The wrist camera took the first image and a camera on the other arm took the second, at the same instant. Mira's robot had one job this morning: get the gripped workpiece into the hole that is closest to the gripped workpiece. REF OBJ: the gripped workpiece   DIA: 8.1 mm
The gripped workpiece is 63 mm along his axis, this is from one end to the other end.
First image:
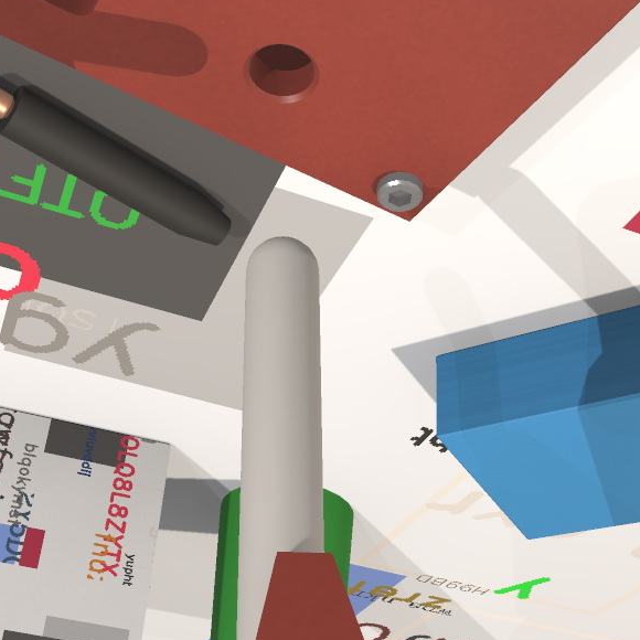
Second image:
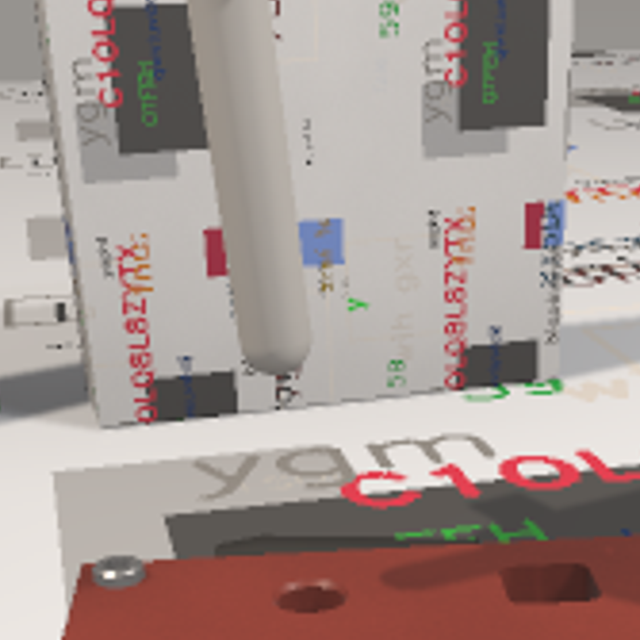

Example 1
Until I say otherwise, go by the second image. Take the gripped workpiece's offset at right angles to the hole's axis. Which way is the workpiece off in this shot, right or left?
It's off to the left.
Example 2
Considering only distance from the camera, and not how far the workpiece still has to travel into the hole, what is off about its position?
It is too close to the camera
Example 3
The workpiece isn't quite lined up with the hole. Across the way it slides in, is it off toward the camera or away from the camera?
toward
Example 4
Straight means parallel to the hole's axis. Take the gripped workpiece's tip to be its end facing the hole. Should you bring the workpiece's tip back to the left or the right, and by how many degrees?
The left, 4°
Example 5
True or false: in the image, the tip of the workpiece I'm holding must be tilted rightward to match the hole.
False
